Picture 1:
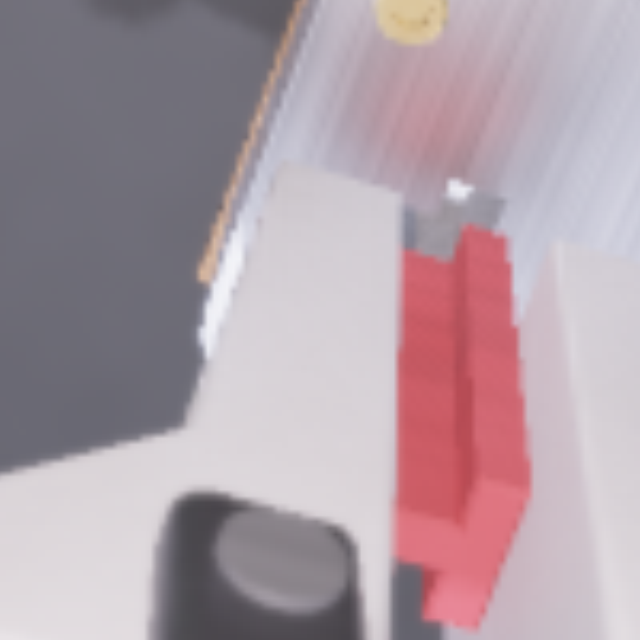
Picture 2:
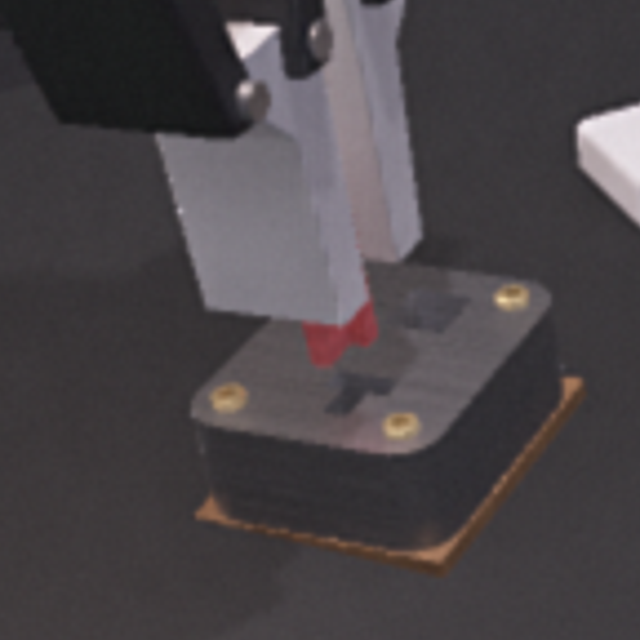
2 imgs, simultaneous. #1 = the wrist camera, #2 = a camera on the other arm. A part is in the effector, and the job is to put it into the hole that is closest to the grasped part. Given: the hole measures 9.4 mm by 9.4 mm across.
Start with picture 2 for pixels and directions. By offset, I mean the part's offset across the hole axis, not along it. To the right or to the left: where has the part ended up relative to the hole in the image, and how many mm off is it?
To the left, 0.8 mm

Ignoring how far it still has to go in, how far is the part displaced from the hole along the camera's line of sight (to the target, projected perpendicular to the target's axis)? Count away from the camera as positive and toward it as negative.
+0.7 mm

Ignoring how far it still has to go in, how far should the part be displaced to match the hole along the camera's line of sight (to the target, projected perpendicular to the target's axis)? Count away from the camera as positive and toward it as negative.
-0.7 mm

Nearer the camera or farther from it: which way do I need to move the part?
Nearer the camera.
